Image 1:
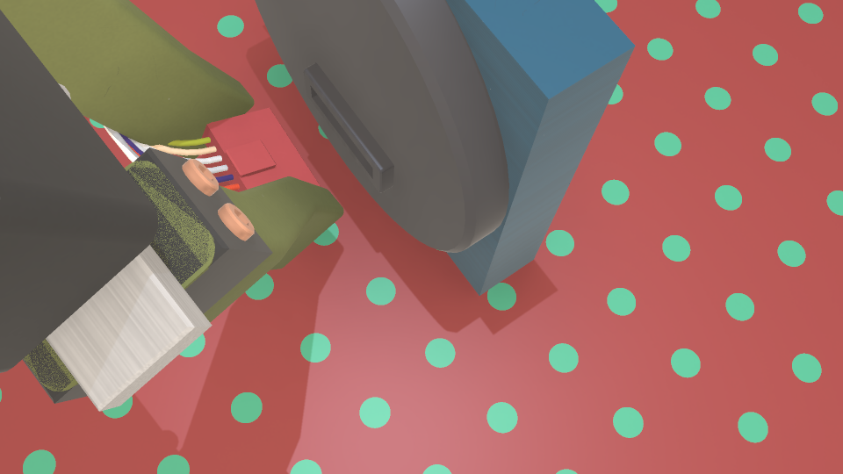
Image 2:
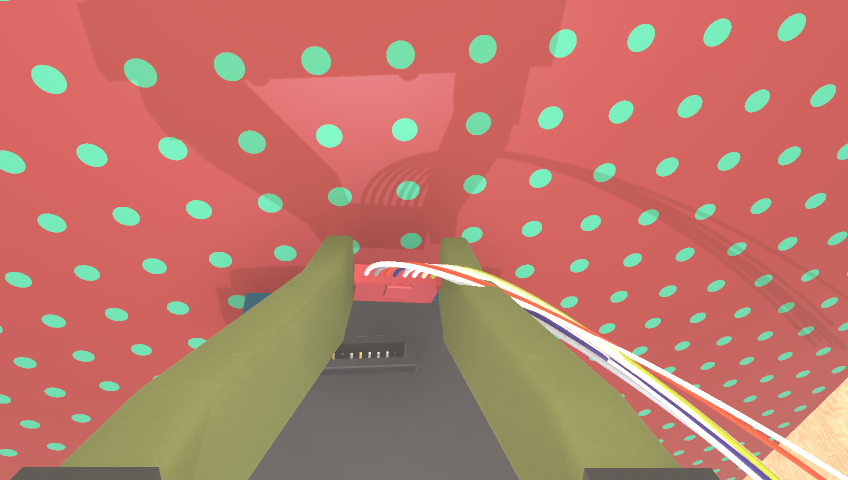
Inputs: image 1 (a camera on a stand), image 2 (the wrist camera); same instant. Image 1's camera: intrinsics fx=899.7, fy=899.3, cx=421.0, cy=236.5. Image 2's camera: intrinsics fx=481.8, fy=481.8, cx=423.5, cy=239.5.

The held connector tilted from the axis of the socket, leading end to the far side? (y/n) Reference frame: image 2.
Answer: yes
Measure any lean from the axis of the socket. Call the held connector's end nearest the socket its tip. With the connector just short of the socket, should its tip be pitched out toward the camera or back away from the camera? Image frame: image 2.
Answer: Out toward the camera
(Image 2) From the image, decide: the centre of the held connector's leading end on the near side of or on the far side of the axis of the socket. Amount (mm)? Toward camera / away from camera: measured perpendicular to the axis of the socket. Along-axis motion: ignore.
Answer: far side, 17.2 mm
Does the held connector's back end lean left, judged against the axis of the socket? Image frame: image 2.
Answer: no
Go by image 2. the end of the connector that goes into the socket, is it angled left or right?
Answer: left
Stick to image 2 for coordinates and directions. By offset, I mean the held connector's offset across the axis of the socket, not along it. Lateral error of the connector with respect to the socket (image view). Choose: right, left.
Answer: Right
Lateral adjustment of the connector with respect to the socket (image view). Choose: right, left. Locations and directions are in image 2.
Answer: Left
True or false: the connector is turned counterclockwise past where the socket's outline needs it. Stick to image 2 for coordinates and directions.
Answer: False
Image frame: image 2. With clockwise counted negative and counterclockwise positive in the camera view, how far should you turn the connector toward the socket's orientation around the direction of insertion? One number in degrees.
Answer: +2°
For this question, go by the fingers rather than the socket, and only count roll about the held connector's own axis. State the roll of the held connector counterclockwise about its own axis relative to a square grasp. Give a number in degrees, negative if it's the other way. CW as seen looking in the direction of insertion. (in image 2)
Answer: 1
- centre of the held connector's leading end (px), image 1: [292, 153]
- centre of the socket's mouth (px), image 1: [341, 132]
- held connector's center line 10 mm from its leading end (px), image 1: [260, 162]
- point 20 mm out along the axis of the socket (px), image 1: [271, 172]
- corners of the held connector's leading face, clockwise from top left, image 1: [270, 107], [322, 187], [315, 199], [264, 120]
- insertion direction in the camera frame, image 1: [0.82, -0.52, 0.25]
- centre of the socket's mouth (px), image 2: [365, 350]
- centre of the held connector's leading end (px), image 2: [392, 294]
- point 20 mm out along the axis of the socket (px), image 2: [367, 311]
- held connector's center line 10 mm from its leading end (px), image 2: [396, 284]
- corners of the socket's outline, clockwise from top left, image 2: [323, 344], [405, 342], [407, 356], [323, 359]
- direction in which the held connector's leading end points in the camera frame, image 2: [-0.18, 0.42, 0.89]
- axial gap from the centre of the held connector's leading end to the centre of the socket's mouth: 9.7 mm
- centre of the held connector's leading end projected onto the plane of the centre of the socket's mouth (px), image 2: [390, 312]
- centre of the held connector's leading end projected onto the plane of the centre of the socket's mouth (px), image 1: [323, 134]
